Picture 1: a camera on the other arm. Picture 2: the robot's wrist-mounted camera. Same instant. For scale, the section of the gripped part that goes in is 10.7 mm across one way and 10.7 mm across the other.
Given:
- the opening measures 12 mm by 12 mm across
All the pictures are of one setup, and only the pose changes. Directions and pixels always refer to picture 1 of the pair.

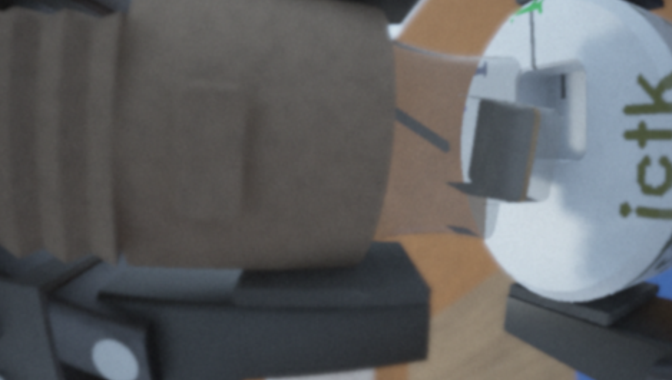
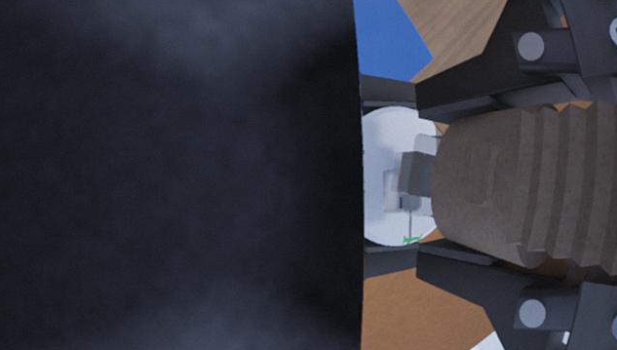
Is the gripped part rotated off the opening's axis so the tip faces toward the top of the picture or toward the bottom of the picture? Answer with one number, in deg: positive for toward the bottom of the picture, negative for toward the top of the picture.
2
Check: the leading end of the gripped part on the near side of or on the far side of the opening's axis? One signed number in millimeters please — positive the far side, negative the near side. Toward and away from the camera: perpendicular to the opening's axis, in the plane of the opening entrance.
0.2
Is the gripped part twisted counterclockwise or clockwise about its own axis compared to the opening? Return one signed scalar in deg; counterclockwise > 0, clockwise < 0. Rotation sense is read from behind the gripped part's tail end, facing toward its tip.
-11
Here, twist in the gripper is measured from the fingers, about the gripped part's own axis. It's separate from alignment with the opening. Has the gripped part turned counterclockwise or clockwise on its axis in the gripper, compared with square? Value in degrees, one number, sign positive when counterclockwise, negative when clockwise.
-9
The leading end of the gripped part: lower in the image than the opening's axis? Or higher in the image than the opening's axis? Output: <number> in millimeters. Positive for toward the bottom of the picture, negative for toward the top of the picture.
4.5
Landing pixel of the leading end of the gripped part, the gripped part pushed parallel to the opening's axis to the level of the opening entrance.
[545, 149]
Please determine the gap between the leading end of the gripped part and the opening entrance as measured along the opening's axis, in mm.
3.1 mm

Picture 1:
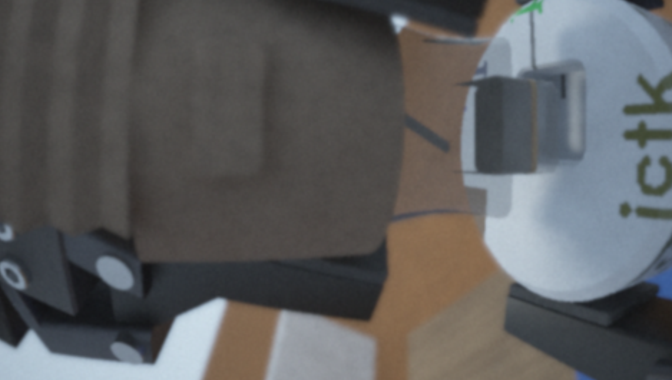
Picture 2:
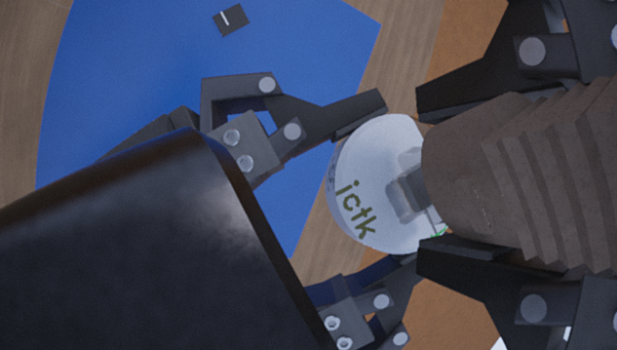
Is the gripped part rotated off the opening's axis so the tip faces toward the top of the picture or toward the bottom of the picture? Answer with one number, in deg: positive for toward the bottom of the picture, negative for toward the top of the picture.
0
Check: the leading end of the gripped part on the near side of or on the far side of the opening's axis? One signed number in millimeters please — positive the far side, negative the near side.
1.1
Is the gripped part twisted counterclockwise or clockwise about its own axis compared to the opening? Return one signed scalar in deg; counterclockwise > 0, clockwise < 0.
1
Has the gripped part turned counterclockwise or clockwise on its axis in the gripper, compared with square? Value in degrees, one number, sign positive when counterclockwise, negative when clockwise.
29
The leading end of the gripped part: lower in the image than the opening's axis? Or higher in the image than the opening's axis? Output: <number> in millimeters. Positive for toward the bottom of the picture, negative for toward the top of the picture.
2.1
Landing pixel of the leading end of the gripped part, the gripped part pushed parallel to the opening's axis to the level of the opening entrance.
[540, 129]
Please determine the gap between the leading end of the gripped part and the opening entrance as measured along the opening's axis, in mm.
2.1 mm

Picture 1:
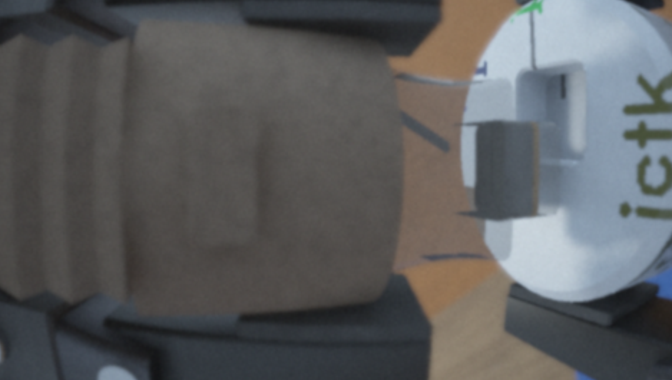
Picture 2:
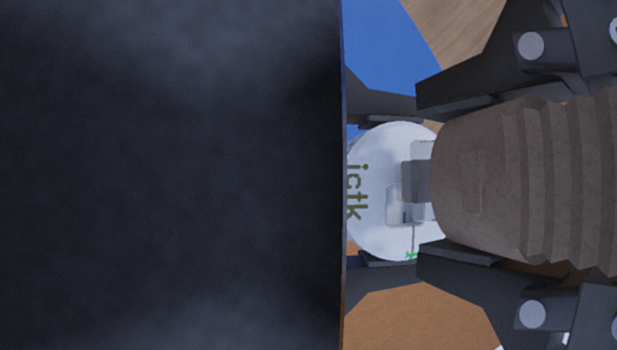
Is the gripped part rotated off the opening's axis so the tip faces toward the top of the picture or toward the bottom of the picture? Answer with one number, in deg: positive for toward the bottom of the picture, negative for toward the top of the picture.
0
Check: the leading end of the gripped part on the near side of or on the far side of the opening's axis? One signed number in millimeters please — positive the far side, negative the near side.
0.4
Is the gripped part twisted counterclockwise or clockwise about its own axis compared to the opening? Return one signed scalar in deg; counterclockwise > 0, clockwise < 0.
2
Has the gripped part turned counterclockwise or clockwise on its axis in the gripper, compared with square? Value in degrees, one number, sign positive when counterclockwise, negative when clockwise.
2
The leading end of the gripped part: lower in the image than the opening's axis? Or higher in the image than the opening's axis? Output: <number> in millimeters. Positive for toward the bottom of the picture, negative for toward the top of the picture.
6.9
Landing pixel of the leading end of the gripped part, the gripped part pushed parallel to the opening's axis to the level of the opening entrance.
[544, 168]
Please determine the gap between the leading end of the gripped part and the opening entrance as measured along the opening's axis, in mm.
2.5 mm
